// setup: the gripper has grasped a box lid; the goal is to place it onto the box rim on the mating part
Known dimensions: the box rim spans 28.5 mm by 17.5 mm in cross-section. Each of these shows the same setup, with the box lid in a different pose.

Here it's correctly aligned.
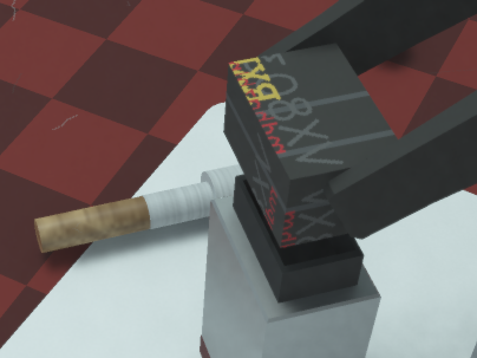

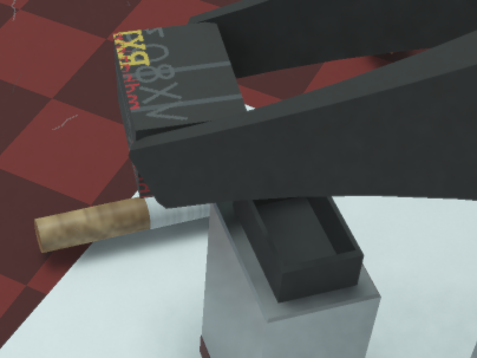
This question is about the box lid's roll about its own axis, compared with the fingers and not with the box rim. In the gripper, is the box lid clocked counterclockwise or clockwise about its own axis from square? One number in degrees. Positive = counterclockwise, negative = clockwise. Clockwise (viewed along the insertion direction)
26
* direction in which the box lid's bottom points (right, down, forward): [0.04, 0.68, 0.73]

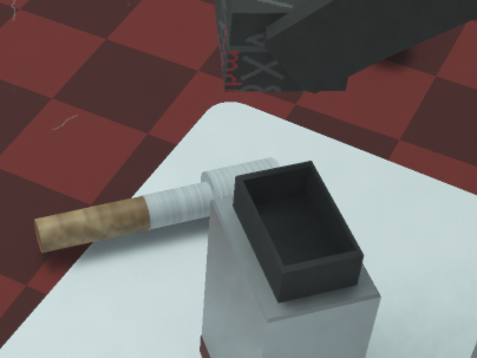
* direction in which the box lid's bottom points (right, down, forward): [-0.02, 0.61, 0.79]

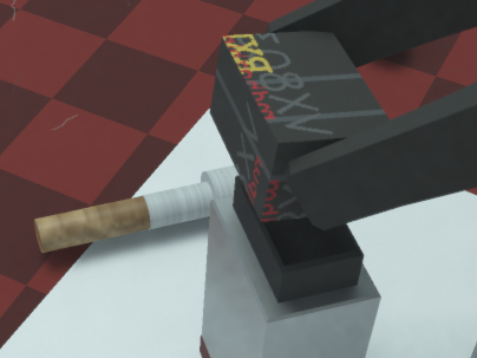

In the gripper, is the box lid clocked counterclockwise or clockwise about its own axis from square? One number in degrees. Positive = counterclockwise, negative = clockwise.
13
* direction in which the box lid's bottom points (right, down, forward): [-0.09, 0.71, 0.70]

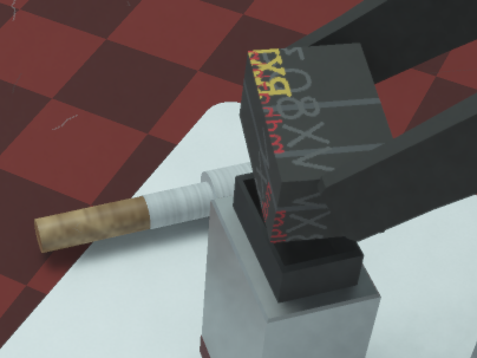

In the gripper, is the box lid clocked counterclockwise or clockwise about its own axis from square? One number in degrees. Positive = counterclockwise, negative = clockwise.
0
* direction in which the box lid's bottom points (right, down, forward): [-0.03, 0.57, 0.82]

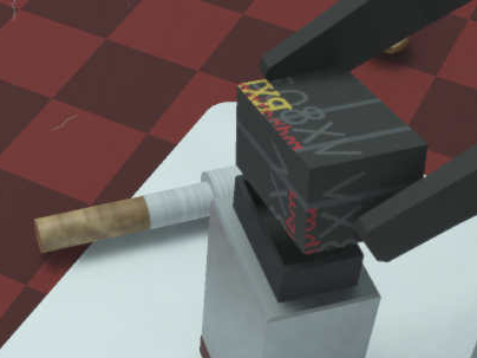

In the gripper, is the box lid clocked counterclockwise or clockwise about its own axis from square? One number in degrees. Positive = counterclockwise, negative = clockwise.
-5
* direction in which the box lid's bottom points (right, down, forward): [0.03, 0.80, 0.60]

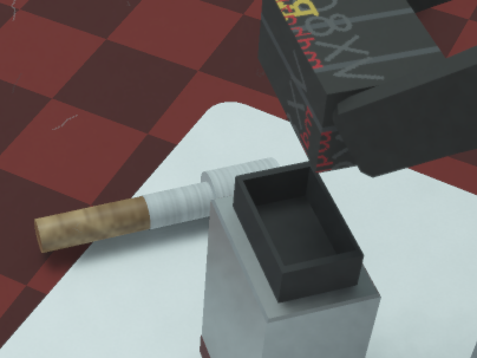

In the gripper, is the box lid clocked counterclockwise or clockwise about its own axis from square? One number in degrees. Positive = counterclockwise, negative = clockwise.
17
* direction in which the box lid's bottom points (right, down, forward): [0.01, 0.65, 0.76]

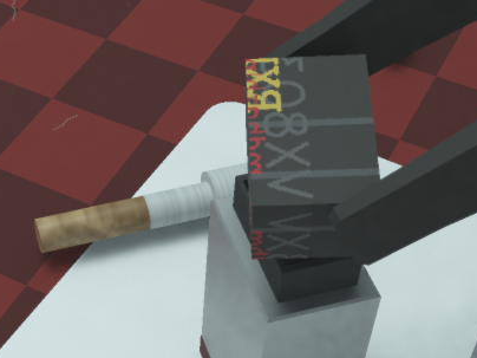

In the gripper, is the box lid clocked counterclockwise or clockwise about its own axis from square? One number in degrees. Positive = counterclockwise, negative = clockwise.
-18
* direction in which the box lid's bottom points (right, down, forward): [0.07, 0.50, 0.86]
